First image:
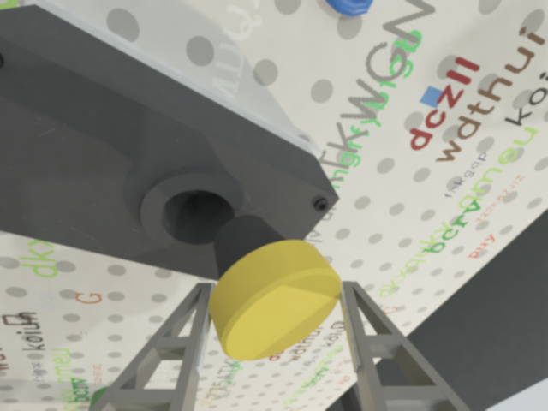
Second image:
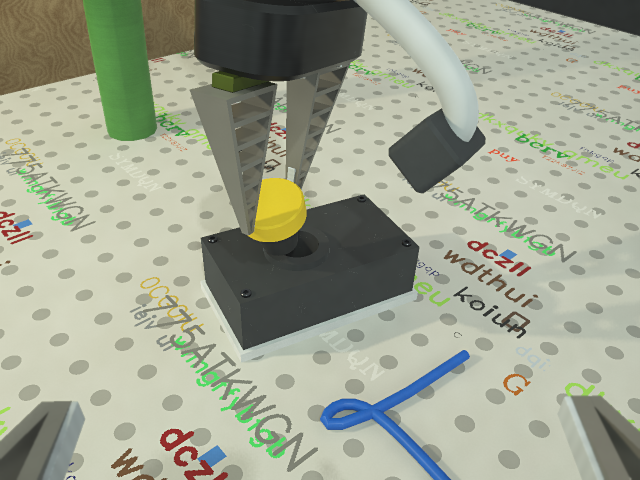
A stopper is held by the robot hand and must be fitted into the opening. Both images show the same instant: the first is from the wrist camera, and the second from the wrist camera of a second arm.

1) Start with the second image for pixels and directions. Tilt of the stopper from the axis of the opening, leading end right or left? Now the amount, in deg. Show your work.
Leading end at (280,241)
30 mm back along its center line: (270,204)
If it were straight, that would be at (279,195)
The difference has a component of 9.2 px left
At about 1.97 px/mm, that's 9.2 / 1.97 = 4.7 mm
Its rear end leans asin(4.7 / 30) = 9° that way, so its leading end points right
=> right, 9°
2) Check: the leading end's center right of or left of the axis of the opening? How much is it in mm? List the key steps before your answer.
Leading end at (280,241), opening at (296,243)
Gap along the axis ≈ 9.7 mm
Pushed straight in, it lands at (280,255)
Its miss has a component of 16.2 px left
Scale that way ≈ 1.79 px/mm
Offset = 16.2 / 1.79 = 9.1 mm
=> left, 9.1 mm
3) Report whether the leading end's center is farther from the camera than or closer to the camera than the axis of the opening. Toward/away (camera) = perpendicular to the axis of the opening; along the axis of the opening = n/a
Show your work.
The second image: leading end at (280,241), opening at (296,243)
The first image: leading end at (241,237), opening at (198,219)
Let g be the gap along the axis, d the offset away from the second image's camera, and s the offset to the right in the second image
s ≈ -9.1 mm
In the second image it looks 1.0 mm out along the axis: 0.79 g + 0.61 d + 0.01 s = 1.0
In the first image it looks 14.1 mm across the axis (right is positive): -0.73 d - 0.69 s = 14.1
Solving: g = 9.7 mm, d = -10.7 mm
=> closer
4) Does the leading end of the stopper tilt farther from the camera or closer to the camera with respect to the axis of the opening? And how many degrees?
farther, 14°
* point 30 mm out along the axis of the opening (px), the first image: (194,292)
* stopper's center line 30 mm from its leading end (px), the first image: (283,311)
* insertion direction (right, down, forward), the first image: [-0.17, -0.62, 0.77]
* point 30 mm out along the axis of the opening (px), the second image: (297,199)
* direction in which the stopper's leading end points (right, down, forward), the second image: [0.11, 0.62, 0.78]
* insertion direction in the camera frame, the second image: [-0.03, 0.80, 0.60]
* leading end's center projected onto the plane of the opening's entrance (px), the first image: (239,219)
